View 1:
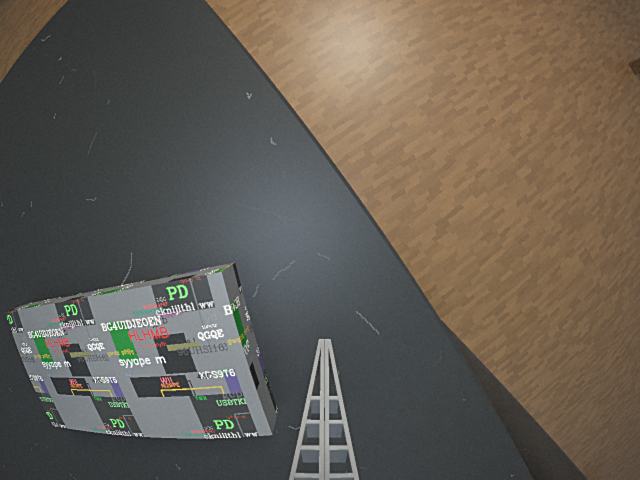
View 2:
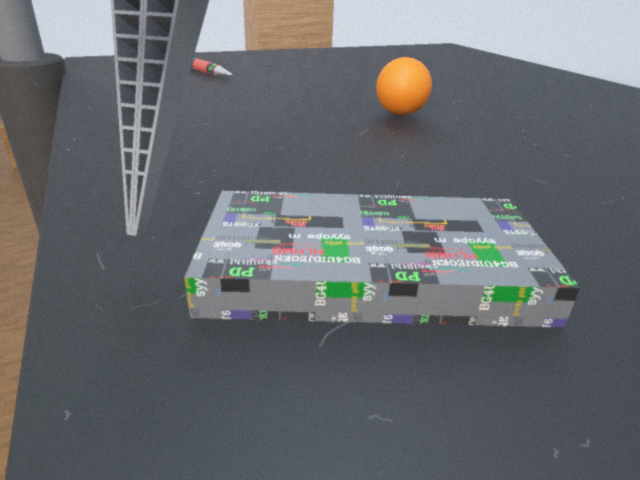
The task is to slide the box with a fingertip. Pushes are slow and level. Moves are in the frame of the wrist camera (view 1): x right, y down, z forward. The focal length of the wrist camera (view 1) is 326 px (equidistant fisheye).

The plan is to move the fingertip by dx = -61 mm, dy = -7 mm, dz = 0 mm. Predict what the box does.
It slides, and turns counterclockwise by about 5° (seen from above).

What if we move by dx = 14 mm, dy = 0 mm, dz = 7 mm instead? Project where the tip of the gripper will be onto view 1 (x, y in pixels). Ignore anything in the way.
(353, 339)
